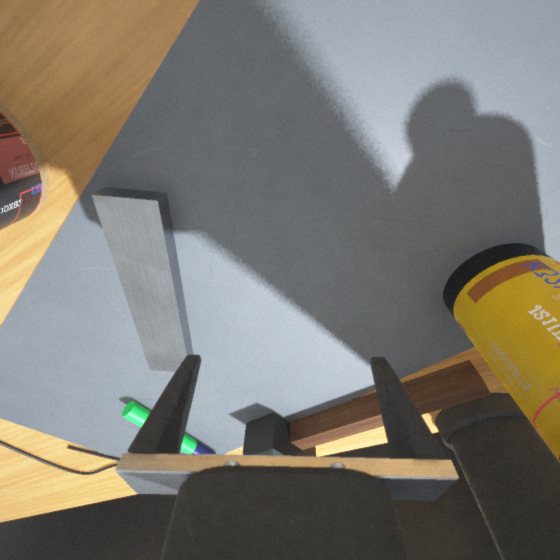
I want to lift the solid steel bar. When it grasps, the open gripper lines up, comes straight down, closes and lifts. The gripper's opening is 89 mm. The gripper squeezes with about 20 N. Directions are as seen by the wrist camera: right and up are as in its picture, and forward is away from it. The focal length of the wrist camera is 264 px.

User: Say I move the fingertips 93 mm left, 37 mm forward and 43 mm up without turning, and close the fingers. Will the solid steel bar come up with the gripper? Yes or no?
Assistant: Yes
